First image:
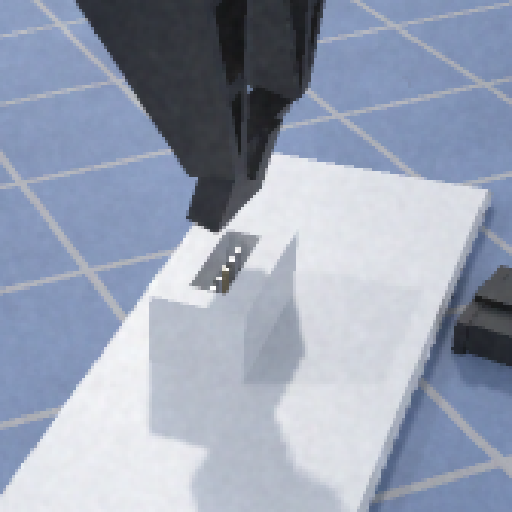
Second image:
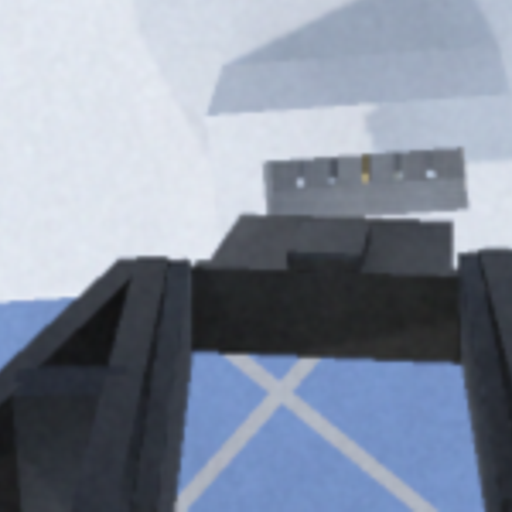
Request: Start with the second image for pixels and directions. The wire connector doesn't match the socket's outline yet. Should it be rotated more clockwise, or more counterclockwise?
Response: It should be rotated more counterclockwise.
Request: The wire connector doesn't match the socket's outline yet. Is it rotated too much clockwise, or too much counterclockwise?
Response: It's rotated too much clockwise.
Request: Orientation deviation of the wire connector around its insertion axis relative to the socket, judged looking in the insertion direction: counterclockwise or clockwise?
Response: clockwise
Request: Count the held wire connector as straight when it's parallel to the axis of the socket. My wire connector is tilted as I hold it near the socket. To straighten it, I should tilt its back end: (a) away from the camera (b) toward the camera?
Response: a
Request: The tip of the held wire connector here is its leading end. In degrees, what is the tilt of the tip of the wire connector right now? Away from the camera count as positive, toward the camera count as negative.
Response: +12°
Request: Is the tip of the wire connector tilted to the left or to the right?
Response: The tip is tilted to the right.
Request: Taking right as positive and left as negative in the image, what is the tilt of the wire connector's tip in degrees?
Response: 5°
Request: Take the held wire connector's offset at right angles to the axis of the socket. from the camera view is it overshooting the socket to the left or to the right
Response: to the left
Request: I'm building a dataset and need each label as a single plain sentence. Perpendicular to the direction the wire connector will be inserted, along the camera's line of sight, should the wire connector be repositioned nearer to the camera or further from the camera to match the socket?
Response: It should be repositioned nearer to the camera.
